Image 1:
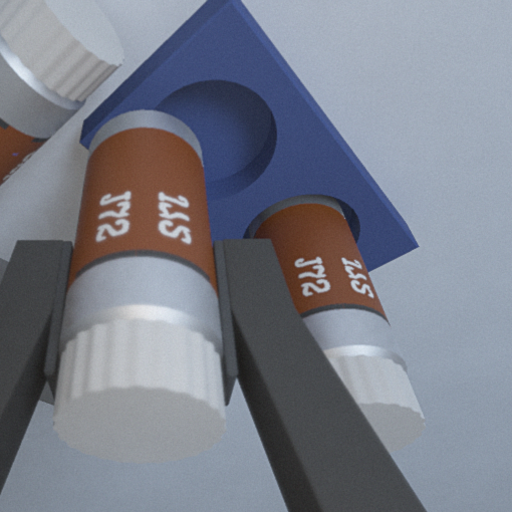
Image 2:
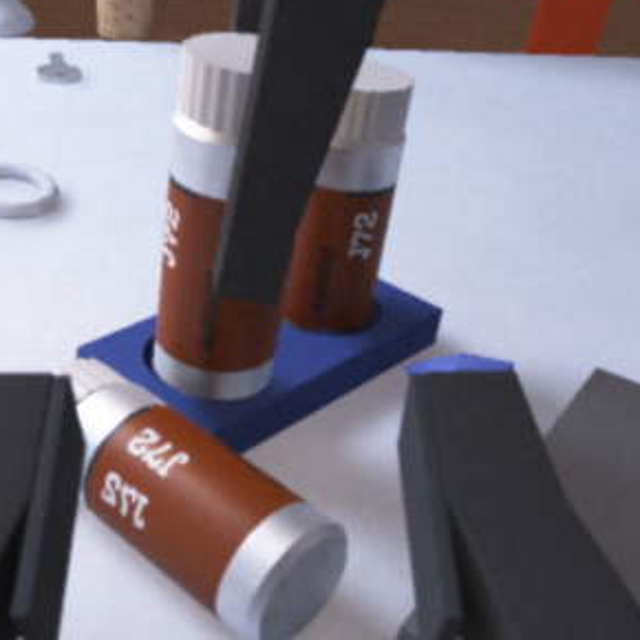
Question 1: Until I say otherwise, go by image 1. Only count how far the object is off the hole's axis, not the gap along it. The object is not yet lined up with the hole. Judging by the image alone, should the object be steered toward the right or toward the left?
Toward the right

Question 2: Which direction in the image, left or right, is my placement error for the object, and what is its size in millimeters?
Left, 16.8 mm

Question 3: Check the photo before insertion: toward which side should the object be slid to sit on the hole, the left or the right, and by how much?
The right, 16.8 mm

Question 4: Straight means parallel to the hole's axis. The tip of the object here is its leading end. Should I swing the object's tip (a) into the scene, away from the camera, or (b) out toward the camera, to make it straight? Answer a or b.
a

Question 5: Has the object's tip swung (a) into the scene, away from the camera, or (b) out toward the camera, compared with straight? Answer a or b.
b

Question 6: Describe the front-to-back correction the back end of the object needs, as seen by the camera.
Leaning toward the camera
